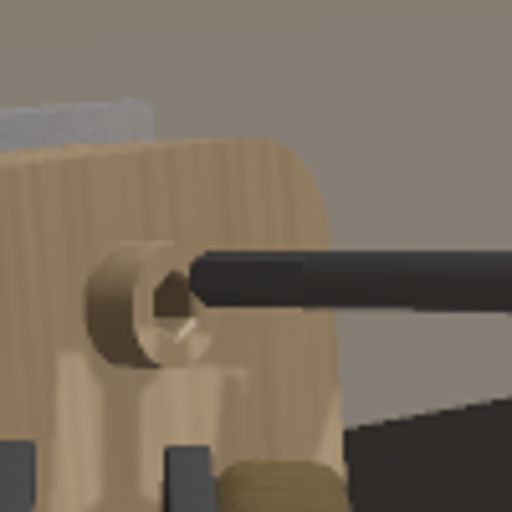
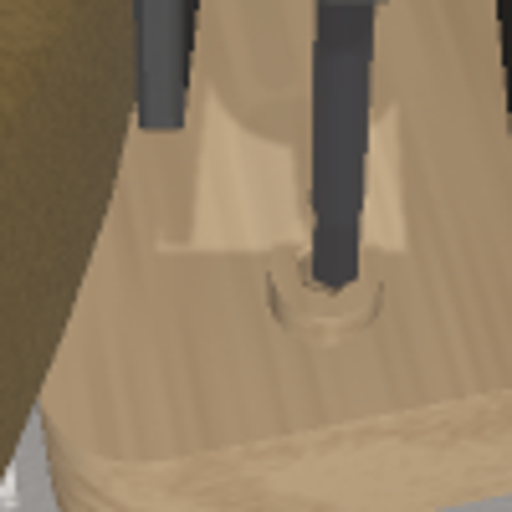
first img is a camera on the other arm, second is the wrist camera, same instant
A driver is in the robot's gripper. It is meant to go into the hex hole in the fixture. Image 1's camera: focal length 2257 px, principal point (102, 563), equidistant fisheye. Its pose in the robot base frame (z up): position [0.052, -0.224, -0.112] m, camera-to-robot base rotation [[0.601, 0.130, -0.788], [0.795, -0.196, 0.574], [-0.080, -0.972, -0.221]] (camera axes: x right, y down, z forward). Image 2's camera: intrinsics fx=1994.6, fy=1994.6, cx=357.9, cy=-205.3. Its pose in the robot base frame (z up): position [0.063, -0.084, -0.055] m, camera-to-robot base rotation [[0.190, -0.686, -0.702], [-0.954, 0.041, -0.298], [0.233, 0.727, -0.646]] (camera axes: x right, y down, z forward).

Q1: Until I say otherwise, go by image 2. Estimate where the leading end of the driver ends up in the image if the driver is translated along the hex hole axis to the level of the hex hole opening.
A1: (333, 287)
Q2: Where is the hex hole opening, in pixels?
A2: (327, 264)
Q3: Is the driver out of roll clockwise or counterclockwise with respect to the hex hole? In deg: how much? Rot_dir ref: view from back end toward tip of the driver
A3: Clockwise, 12°
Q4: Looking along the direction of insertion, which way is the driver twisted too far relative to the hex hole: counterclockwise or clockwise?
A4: clockwise
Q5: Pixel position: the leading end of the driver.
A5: (335, 269)
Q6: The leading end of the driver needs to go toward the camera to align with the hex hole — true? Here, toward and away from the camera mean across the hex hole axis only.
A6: No
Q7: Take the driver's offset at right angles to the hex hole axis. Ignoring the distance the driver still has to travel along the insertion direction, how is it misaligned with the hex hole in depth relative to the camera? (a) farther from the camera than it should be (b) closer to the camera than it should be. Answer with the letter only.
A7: b
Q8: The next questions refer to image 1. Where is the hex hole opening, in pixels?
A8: (176, 305)
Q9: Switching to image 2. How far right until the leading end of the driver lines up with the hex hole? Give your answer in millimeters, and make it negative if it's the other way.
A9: -0.6
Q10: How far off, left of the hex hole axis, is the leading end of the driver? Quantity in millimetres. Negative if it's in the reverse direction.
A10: -0.6
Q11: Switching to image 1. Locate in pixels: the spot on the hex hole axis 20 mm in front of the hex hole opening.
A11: (407, 313)
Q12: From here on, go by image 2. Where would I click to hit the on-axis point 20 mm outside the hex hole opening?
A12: (336, 122)
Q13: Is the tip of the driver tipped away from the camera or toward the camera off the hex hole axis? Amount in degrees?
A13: Away, 1°
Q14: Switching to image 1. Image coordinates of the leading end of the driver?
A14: (203, 278)
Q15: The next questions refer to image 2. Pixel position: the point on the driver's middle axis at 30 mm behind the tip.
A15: (343, 42)
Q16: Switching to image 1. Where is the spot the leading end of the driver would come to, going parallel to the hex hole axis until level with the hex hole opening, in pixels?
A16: (173, 277)
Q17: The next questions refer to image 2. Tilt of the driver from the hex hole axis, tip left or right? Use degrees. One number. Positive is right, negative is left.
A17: 1
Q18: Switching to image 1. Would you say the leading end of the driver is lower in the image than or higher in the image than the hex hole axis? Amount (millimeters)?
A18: Higher, 1.9 mm
